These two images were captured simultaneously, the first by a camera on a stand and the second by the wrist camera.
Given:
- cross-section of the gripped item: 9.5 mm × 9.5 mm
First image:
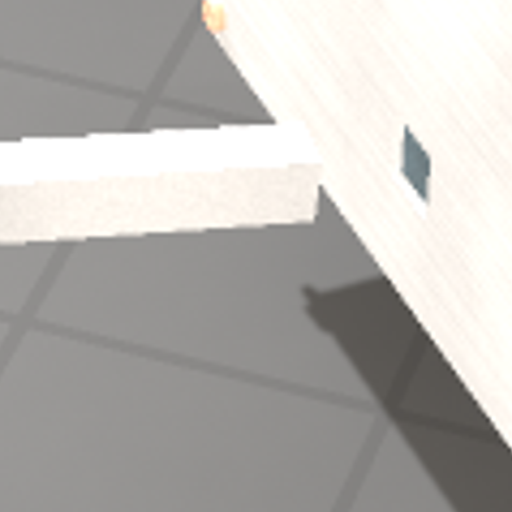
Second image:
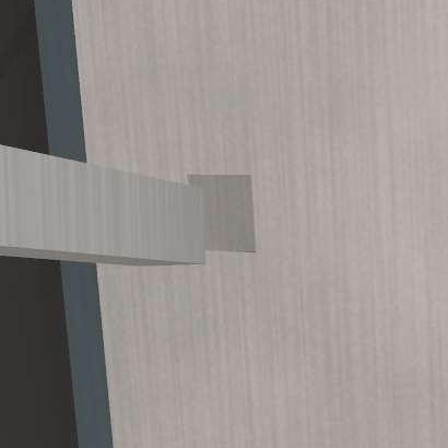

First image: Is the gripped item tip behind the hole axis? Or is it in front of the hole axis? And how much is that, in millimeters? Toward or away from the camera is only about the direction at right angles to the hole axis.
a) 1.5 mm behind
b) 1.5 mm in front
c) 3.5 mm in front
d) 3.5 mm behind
c

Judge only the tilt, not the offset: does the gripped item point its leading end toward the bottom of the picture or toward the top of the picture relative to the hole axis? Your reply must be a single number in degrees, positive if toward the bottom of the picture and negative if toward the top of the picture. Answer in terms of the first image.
10

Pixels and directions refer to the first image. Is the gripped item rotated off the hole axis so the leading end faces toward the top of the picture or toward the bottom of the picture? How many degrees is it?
10 degrees down

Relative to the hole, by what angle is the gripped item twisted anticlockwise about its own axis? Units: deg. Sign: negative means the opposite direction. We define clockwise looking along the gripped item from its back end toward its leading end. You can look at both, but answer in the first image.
4

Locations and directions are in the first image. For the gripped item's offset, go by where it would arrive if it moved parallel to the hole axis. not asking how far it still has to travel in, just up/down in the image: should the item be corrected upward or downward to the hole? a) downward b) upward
a

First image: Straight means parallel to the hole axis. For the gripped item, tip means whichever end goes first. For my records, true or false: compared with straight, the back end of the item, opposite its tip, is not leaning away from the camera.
False

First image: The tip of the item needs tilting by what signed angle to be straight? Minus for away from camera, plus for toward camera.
-3°
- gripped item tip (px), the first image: (308, 171)
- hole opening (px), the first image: (410, 166)
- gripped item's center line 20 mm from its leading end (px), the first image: (166, 181)
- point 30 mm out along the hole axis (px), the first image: (211, 219)
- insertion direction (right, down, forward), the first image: [0.91, -0.29, 0.30]
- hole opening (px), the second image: (221, 213)
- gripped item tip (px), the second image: (171, 227)
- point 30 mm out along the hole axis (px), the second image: (57, 230)
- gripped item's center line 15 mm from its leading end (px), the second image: (92, 216)
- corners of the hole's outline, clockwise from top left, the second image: (186, 174), (251, 175), (255, 252), (192, 250)
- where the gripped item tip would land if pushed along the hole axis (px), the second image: (247, 218)
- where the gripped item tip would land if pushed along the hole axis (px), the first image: (414, 143)
